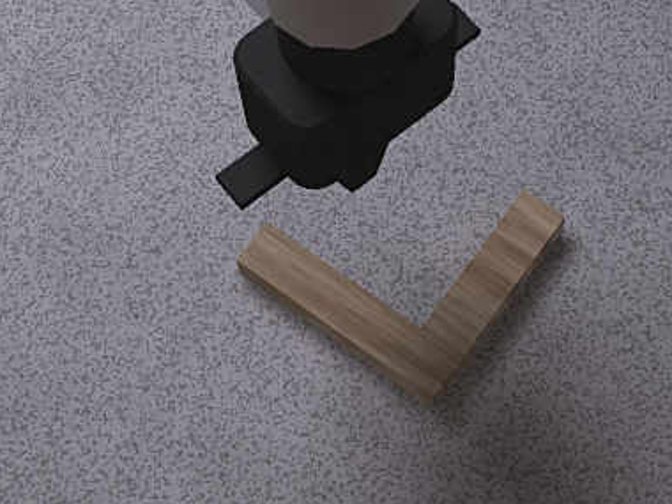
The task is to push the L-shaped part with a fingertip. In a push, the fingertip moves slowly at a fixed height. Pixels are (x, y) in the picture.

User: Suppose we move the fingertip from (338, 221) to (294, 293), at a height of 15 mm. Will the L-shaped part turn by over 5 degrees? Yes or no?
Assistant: Yes
